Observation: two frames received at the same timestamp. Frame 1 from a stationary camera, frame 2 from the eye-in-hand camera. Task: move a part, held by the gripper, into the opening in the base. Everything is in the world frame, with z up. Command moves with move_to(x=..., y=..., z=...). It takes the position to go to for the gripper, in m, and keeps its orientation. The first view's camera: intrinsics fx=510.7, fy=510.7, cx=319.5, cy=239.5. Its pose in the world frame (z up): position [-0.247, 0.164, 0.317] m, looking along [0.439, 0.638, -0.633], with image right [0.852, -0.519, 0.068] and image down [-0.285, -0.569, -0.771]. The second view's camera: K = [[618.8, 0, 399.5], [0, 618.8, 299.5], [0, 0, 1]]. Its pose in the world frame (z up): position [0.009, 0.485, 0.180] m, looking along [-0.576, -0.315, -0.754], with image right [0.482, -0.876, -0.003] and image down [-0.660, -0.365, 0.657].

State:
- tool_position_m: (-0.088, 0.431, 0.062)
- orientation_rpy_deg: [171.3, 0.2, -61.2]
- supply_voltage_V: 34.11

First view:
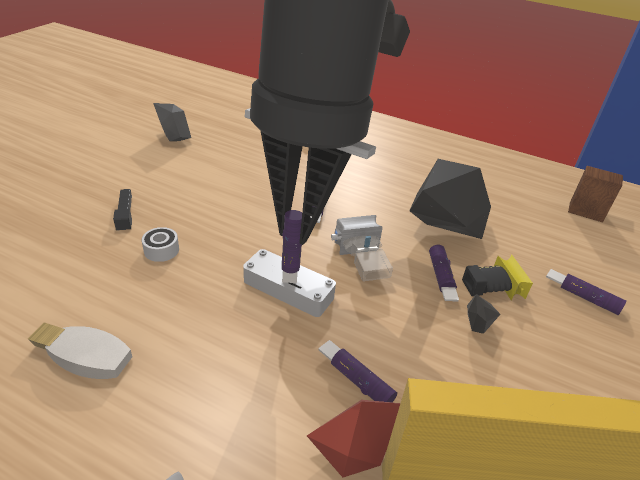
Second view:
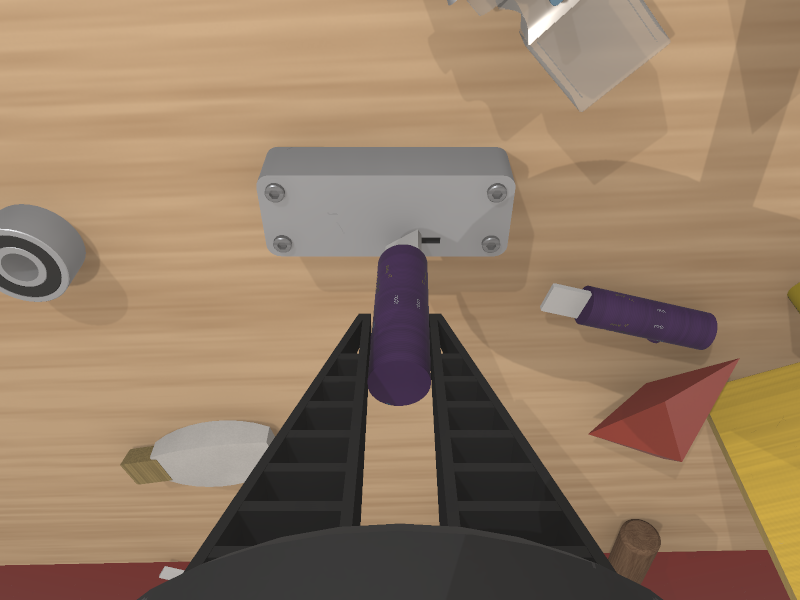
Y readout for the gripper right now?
0.431 m

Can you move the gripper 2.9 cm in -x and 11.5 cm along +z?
move_to(x=-0.117, y=0.431, z=0.177)

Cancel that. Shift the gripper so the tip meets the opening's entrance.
move_to(x=-0.086, y=0.426, z=0.062)
